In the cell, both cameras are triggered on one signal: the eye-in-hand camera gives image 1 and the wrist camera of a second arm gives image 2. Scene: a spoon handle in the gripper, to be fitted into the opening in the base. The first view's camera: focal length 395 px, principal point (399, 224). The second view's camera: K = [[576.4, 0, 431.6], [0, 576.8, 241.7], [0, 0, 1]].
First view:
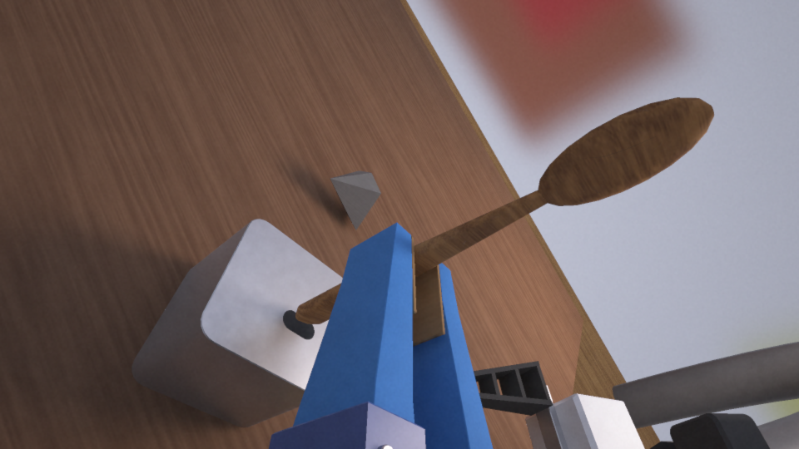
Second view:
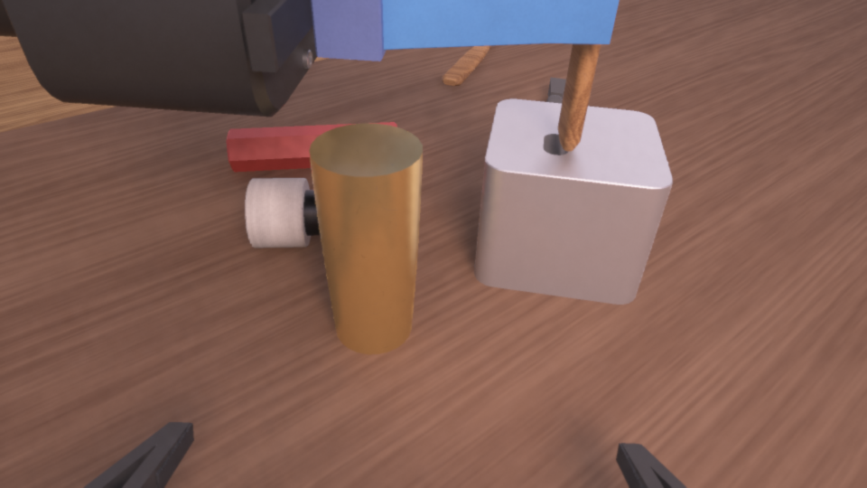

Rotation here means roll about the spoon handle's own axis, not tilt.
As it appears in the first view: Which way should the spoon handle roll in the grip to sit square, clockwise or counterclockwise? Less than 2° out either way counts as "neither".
clockwise
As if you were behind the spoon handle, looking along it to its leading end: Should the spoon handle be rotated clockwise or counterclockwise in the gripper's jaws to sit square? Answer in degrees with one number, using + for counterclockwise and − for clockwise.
-8.9
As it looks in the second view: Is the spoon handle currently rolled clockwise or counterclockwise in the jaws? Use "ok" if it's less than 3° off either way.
counterclockwise
